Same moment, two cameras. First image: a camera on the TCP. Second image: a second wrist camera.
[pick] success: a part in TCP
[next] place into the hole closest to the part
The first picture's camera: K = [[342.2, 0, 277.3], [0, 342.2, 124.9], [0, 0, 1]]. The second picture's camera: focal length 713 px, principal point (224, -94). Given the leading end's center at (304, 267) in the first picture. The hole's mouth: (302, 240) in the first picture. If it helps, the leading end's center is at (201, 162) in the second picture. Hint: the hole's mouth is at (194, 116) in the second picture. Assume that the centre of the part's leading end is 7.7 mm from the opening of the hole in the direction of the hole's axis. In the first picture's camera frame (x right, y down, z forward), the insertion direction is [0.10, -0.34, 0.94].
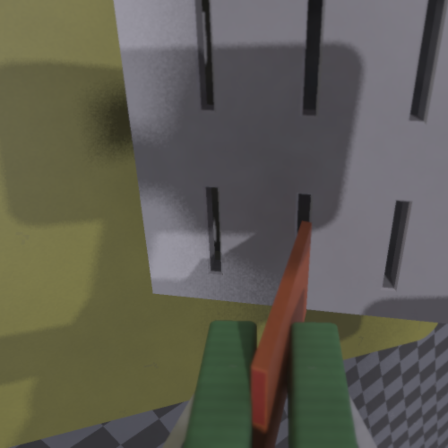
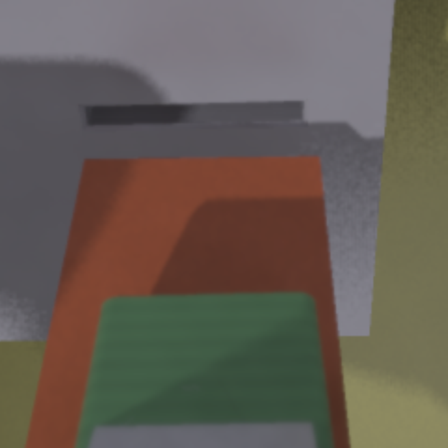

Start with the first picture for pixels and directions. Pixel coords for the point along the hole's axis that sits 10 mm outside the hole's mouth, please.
(300, 270)
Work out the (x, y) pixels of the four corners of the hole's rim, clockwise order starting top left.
(298, 194), (311, 195), (305, 281), (294, 280)
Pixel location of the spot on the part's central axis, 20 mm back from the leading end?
(281, 351)
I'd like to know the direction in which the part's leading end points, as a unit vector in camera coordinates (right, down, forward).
[0.26, -0.31, 0.91]
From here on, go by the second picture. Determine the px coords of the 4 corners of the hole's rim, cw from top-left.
(83, 109), (304, 103), (304, 123), (86, 128)
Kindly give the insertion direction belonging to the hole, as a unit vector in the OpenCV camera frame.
[0.01, -0.44, 0.90]
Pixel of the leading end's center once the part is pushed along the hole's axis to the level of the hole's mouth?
(204, 110)
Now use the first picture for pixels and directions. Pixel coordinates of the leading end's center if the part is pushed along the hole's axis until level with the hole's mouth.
(305, 244)
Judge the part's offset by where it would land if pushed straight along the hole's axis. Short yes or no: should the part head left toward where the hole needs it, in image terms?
Yes
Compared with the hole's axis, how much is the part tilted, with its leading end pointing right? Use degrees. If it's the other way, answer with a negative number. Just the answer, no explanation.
9.3
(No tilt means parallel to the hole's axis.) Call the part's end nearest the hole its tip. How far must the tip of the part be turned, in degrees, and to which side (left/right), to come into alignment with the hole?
9.3 degrees, left
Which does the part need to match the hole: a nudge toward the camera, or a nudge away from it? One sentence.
It needs a nudge toward the camera.
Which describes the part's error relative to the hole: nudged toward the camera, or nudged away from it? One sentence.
It's nudged away from the camera.
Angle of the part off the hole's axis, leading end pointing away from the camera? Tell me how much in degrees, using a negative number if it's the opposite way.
0.8
